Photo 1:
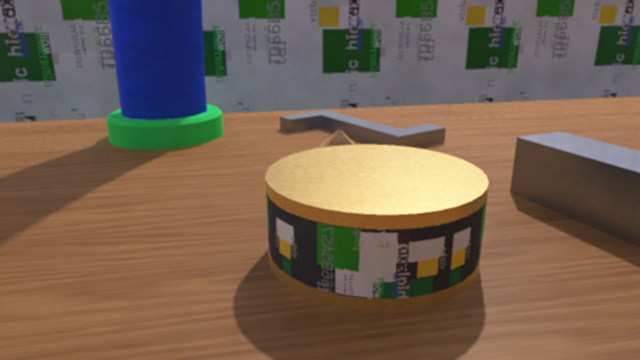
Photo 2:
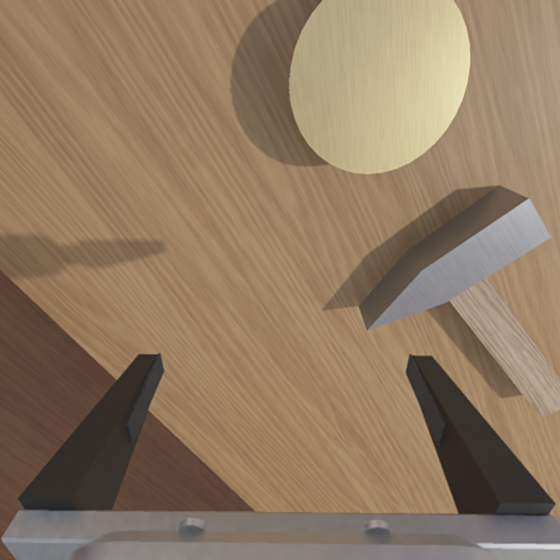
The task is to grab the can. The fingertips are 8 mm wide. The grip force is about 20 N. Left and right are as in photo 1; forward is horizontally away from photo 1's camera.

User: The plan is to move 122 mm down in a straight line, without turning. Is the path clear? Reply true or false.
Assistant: true
